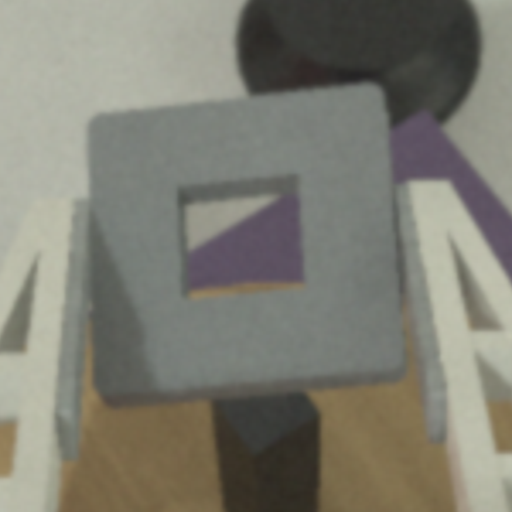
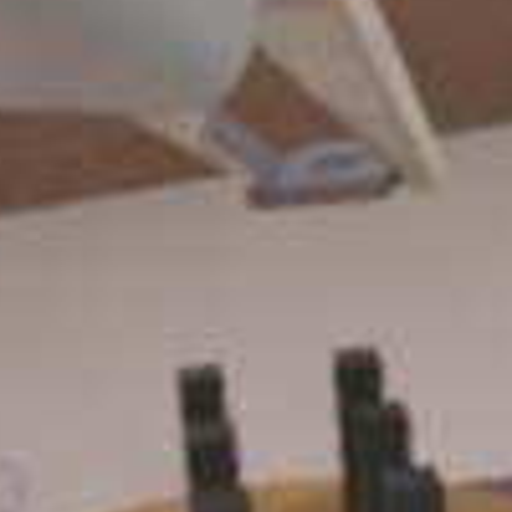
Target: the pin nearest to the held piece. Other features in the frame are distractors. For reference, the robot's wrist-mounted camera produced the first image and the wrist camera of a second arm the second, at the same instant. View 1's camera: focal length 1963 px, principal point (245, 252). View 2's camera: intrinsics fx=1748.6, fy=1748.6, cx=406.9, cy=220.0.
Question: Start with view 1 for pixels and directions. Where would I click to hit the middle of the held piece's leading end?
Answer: (247, 253)
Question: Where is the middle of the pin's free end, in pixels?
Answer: (264, 402)
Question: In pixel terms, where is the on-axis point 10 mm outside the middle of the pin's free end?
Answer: (262, 367)
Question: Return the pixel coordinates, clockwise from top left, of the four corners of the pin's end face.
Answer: (208, 392), (275, 350), (321, 412), (253, 455)
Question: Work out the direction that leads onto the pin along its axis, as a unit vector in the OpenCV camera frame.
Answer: [0.03, 0.44, 0.90]
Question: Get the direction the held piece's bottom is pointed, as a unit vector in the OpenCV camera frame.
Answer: [0.15, 0.37, 0.92]
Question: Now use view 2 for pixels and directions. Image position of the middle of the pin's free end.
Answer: (356, 355)
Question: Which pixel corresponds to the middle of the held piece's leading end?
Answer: (343, 182)
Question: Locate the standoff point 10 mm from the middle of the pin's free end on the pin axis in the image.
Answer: (353, 307)
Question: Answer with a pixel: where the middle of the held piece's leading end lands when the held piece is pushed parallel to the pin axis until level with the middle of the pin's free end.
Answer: (355, 352)
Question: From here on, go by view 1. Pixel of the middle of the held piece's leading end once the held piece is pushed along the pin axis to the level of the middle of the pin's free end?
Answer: (255, 391)
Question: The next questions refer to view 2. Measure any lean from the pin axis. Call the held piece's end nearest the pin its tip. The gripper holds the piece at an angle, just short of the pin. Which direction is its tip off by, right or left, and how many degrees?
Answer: Right, 8 degrees
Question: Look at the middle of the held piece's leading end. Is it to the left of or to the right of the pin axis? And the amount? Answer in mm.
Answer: Left, 0.3 mm
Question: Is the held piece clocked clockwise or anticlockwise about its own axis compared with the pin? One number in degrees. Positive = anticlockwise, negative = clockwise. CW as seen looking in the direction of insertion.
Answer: -31
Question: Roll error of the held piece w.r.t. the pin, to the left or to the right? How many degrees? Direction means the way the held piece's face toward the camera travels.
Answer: Left, 31°
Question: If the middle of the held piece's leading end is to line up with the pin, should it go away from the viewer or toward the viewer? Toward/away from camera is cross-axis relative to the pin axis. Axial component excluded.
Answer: Toward
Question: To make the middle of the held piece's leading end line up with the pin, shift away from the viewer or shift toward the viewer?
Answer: Toward
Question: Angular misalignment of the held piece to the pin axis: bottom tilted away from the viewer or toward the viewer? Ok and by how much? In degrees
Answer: Away, 1°
